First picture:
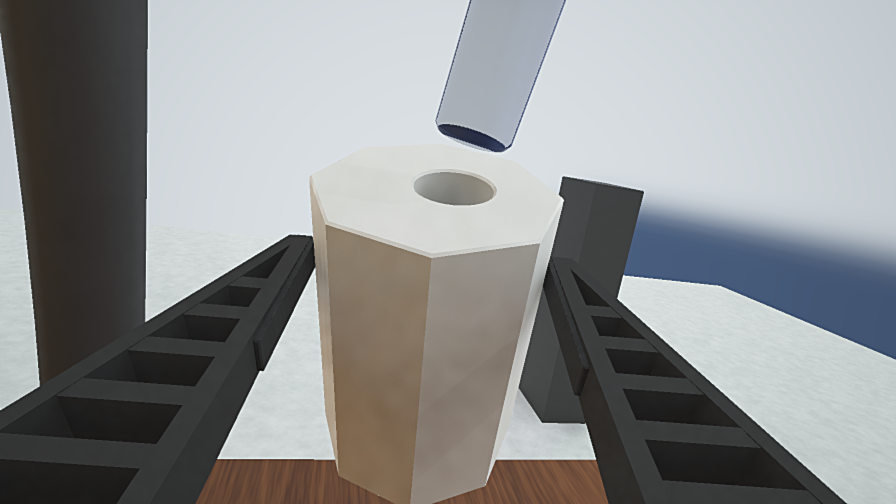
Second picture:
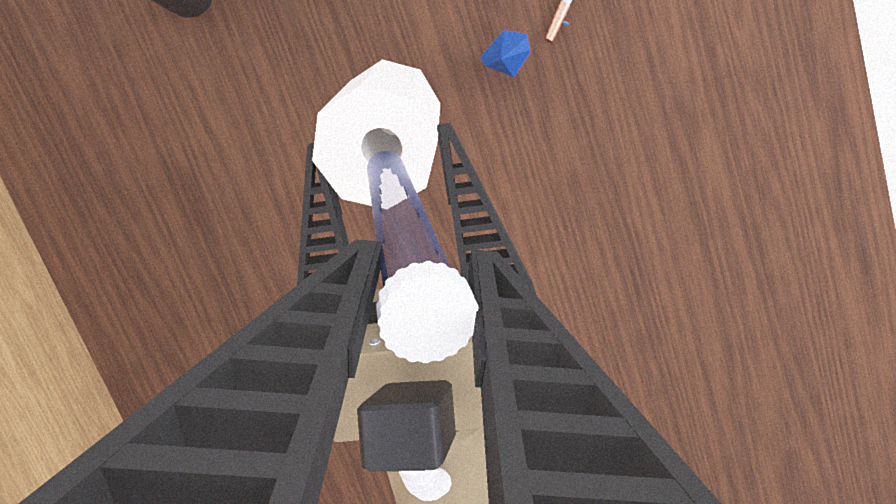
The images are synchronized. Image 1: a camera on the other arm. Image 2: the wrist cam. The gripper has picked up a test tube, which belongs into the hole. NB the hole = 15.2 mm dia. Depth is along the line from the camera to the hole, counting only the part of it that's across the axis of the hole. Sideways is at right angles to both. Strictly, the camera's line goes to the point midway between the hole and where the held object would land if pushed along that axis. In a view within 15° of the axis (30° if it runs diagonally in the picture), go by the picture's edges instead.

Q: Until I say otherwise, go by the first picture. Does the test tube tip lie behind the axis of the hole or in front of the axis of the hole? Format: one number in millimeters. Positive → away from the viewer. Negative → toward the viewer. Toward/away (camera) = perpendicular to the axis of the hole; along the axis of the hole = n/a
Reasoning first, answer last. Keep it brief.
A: The first picture: tip at (472, 137), hole at (453, 185)
The second picture: tip at (385, 169), hole at (381, 148)
Let g be the gap along the axis, d the offset away from the first picture's camera, and s the offset to the right in the first picture
s ≈ 2.2 mm
In the first picture it looks 8.2 mm out along the axis: 0.91 g + 0.41 d - 0.01 s = 8.2
In the second picture it looks 6.0 mm out along the axis: 0.32 g - 0.81 d - 0.48 s = 6.0
Solving: g = 11.0 mm, d = -4.4 mm
So: -4.4

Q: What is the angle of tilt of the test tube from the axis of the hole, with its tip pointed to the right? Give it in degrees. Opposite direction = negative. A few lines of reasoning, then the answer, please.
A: Tip at (472, 137)
20 mm back along its center line: (514, 9)
If it were straight, that would be at (488, 3)
The difference has a component of 27.2 px to the right
At about 6.84 px/mm, that's 27.2 / 6.84 = 4.0 mm
Its back end leans asin(4.0 / 20) = 12° that way, so its tip points to the left
So: -12

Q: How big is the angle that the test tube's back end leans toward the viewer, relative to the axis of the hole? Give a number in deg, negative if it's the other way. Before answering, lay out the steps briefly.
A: If it were straight, the test tube would be seen about 72° from end-on
It's seen about 76° from end-on
Its back end leans 76 - 72 = 4° away from the viewer, so its tip points toward the viewer
So: -4
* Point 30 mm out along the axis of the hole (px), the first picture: (472, 6)
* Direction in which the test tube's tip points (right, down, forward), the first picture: [-0.29, 0.84, 0.46]
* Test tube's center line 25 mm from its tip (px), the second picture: (391, 189)
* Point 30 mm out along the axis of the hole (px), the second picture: (369, 177)
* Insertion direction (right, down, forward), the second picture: [0.00, -0.49, 0.87]
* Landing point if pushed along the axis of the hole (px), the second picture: (389, 159)
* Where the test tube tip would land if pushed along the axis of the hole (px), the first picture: (464, 197)

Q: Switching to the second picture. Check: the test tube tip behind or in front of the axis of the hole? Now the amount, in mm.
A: Behind, 2.7 mm
